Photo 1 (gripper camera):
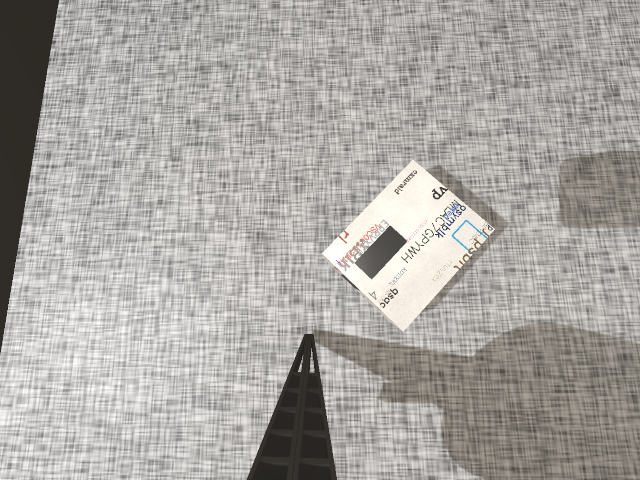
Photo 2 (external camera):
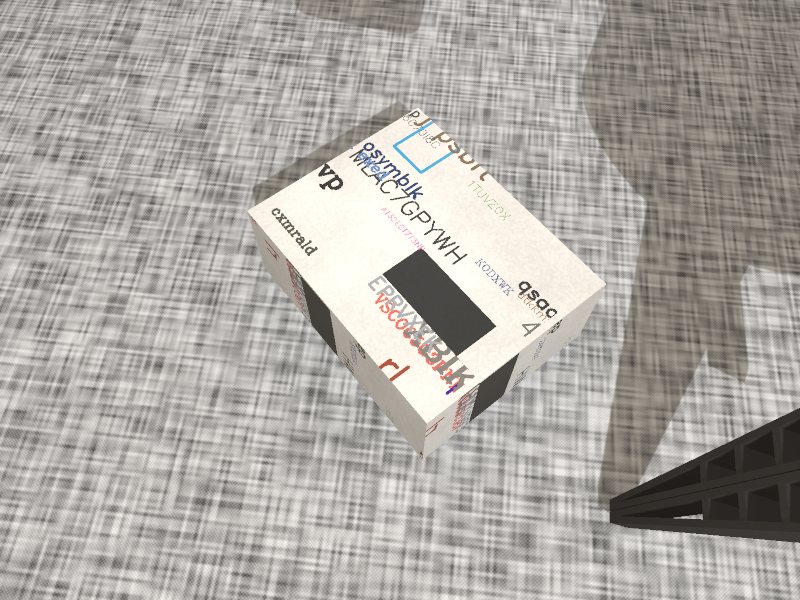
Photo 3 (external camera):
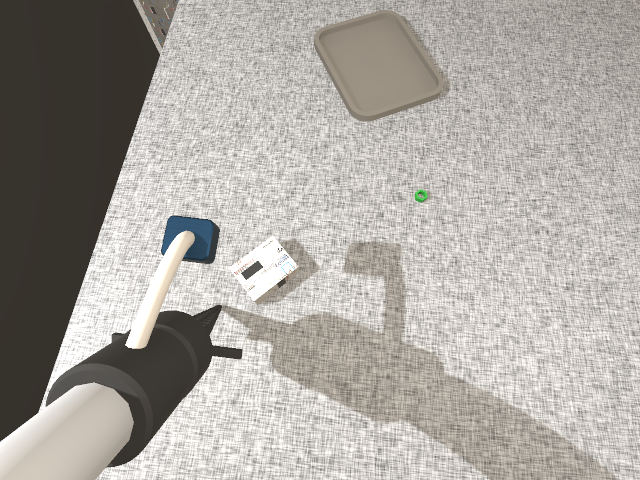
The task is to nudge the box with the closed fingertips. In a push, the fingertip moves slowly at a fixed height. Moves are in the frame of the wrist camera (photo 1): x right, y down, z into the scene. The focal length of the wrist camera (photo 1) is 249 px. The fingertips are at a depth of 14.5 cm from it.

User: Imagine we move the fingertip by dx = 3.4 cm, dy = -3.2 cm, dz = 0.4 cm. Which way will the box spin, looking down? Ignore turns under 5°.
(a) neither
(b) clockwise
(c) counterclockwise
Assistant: a

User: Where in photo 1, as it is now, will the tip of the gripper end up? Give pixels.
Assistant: [366, 281]
